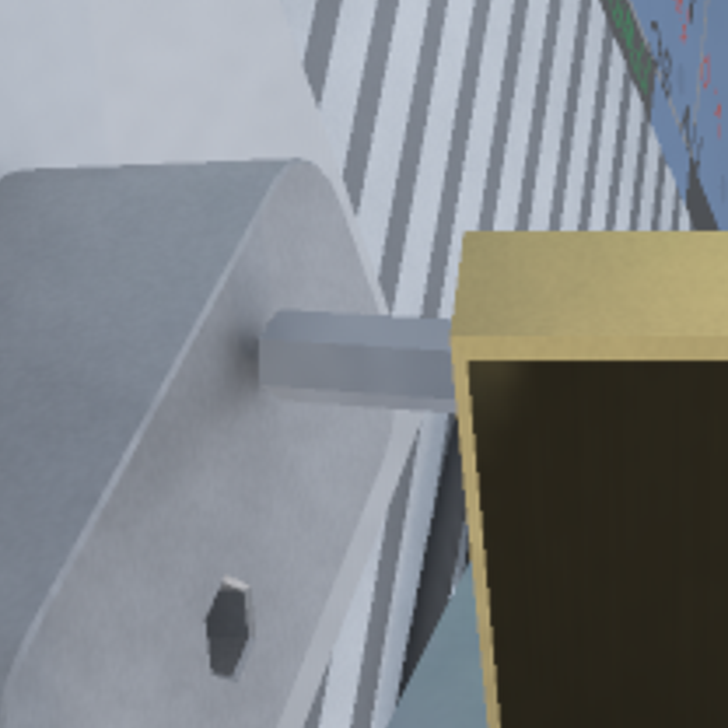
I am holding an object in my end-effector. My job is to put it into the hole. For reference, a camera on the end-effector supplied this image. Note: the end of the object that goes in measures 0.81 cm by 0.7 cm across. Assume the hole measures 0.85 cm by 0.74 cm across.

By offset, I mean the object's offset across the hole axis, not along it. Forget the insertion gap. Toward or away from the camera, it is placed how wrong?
Too far away from the camera
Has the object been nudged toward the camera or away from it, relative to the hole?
Away from it
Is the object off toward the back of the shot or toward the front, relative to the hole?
Toward the back
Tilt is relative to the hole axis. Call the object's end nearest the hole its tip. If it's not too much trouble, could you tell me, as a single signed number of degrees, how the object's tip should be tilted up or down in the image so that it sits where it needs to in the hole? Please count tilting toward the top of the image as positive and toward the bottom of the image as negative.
-4°
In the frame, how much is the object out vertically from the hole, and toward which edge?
23.4 mm, toward the top edge
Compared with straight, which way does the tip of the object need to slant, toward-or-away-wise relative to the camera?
Toward the camera
